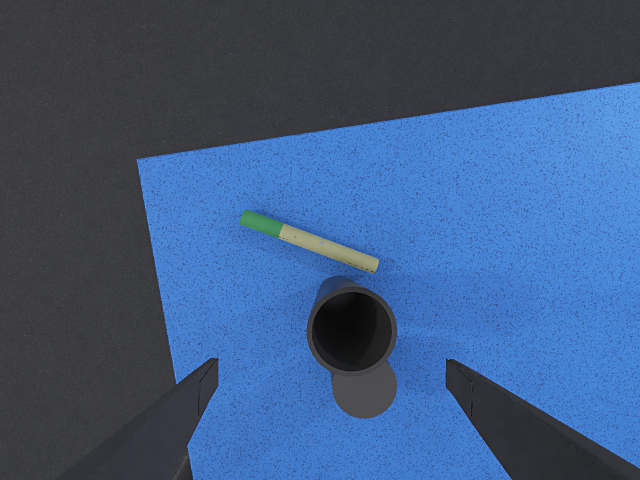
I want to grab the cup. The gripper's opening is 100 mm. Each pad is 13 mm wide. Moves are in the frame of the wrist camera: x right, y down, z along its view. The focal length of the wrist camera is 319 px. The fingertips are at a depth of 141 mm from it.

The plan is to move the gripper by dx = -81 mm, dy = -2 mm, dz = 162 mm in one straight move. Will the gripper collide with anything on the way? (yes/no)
yes

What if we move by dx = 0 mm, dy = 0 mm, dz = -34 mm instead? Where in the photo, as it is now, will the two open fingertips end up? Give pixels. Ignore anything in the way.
[186, 413] and [485, 414]

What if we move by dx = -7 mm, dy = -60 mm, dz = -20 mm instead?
[183, 232] and [447, 236]

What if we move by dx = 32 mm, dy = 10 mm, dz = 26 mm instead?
[296, 370] and [486, 371]

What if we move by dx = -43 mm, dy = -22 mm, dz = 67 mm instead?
[184, 295] and [338, 296]

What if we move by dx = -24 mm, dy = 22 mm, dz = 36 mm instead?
[195, 384] and [376, 384]

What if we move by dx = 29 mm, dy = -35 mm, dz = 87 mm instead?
[298, 272] and [438, 273]

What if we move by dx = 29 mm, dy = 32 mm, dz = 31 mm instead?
[291, 407] and [476, 407]

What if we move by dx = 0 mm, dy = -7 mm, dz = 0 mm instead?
[218, 355] and [445, 356]
